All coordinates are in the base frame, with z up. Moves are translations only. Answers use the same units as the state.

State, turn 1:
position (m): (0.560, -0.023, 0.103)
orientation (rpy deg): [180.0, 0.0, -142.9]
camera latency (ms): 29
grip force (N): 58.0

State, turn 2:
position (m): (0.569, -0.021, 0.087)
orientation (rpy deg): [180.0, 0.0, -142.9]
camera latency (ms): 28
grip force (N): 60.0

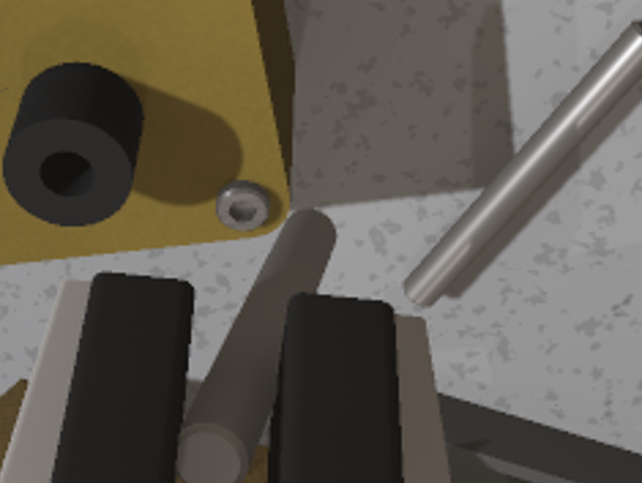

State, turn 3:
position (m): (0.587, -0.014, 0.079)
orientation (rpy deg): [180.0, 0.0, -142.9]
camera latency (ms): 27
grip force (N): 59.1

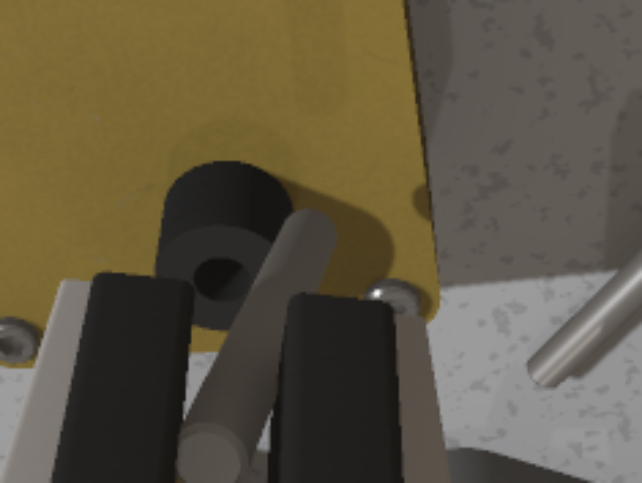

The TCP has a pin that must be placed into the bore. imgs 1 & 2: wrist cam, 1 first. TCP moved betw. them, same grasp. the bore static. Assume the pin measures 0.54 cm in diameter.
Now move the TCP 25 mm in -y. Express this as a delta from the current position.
(0.000, -0.025, 0.000)
